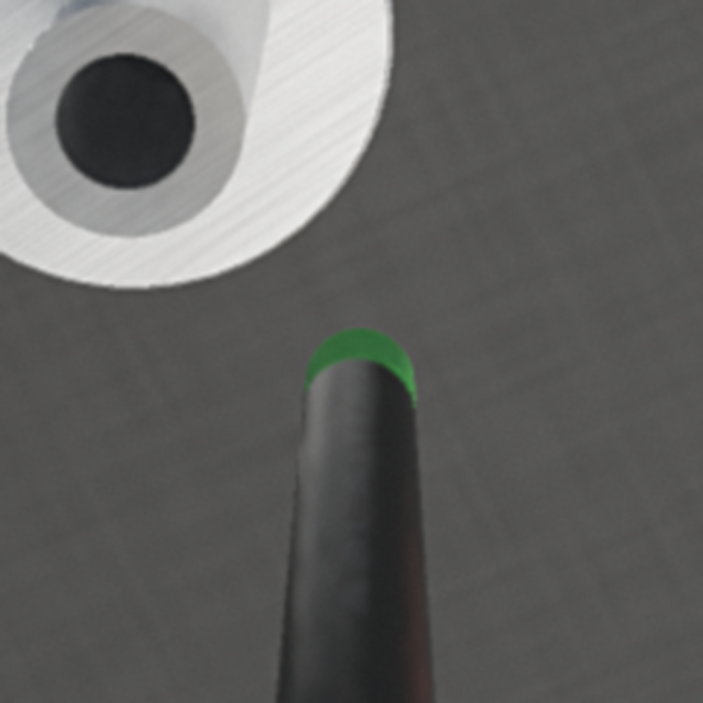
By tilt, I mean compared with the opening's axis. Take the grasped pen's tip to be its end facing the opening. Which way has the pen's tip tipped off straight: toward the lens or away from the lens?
Away from the lens, by 2°.

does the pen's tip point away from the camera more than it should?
yes

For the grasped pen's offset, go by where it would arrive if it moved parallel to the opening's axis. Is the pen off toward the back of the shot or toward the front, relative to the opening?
Toward the back

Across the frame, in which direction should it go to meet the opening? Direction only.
left
